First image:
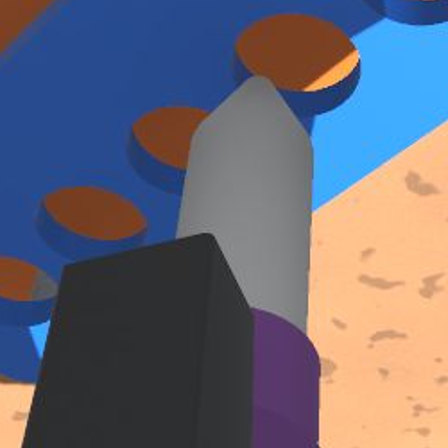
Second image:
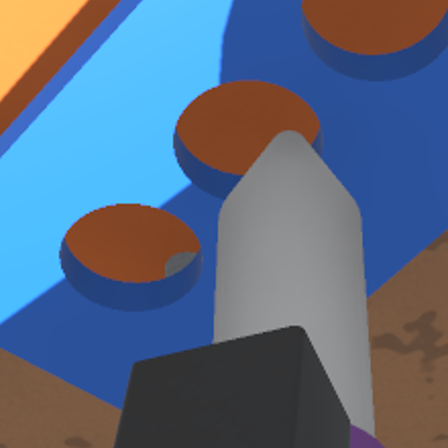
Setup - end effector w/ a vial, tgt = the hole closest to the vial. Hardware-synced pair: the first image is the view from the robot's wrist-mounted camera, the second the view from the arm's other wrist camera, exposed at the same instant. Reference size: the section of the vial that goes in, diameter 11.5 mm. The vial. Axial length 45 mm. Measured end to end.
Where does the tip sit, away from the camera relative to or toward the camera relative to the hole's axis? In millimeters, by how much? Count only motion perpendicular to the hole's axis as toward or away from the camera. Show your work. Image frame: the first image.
The first image: tip at [258, 87], hole at [295, 67]
The second image: tip at [289, 143], hole at [248, 143]
Let g be the gap along the axis, d the offset away from the first image's camera, and s the offset to the right in the first image
s ≈ -3.3 mm
In the first image it looks 2.4 mm out along the axis: 0.63 g + 0.78 d + 0.02 s = 2.4
In the second image it looks 0.1 mm out along the axis: 0.58 g - 0.81 d - 0.05 s = 0.1
Solving: g = 2.0 mm, d = 1.5 mm
So: away, 1.5 mm
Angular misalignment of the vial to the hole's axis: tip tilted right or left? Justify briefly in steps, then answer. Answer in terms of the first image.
Tip at [258, 87]
20 mm back along its center line: [245, 225]
If it were straight, that would be at [237, 234]
The difference has a component of 6.5 px right
At about 11.55 px/mm, that's 6.5 / 11.55 = 0.6 mm
Its tail end leans asin(0.6 / 20) = 2° that way, so its tip points left
So: left
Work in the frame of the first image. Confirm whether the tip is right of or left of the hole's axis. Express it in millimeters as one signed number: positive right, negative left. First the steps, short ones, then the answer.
Tip at [258, 87], hole at [295, 67]
Gap along the axis ≈ 2.0 mm
Pushed straight in, it lands at [260, 74]
Its miss has a component of 33.7 px left
Scale that way ≈ 10.1 px/mm
Offset = 33.7 / 10.1 = 3.3 mm
So: -3.3
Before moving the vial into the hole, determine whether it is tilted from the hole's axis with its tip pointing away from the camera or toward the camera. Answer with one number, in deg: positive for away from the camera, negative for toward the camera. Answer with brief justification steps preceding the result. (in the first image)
Tip at [258, 87]
20 mm back along its center line: [245, 225]
If it were straight, that would be at [237, 234]
The difference has a component of 9.5 px toward the camera
At about 7.94 px/mm, that's 9.5 / 7.94 = 1.2 mm
Its tail end leans asin(1.2 / 20) = 3° that way, so its tip points away from the camera
So: 3
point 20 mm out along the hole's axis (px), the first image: [279, 210]
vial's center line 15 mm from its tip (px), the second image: [290, 264]
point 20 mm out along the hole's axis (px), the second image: [253, 296]
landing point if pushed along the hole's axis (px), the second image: [288, 130]
